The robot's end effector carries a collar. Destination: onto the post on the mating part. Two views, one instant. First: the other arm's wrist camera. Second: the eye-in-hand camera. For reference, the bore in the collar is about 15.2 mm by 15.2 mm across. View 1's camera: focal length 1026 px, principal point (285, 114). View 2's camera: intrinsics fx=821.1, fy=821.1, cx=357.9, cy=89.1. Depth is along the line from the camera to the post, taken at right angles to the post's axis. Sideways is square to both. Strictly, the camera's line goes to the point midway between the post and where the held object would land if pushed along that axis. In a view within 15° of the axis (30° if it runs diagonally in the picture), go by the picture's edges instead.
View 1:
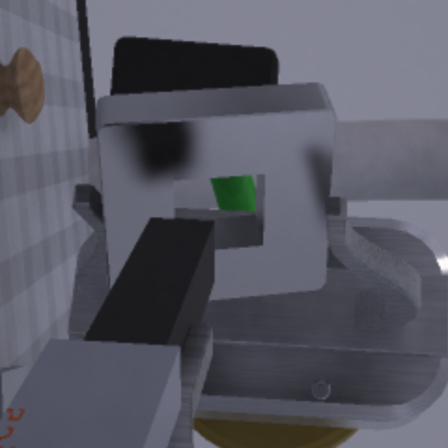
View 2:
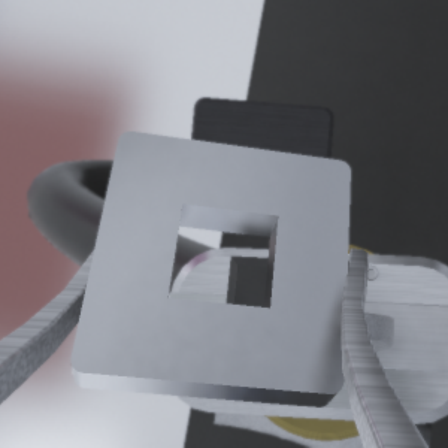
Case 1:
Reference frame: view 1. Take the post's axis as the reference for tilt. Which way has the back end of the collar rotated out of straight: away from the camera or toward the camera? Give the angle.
Toward the camera, 9°

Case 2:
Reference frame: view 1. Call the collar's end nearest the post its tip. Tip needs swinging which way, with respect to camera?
Toward the camera.

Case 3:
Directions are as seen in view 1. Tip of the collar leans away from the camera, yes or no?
Yes

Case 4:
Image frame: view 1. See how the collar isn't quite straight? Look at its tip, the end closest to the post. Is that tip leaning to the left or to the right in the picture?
Right

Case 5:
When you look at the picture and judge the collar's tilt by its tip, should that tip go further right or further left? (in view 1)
The tip should go further left.

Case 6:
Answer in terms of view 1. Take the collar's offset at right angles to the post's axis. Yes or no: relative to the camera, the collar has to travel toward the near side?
No

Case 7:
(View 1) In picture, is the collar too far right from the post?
Yes

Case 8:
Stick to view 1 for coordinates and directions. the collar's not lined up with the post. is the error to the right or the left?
to the right

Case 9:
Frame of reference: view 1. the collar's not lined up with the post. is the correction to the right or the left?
to the left
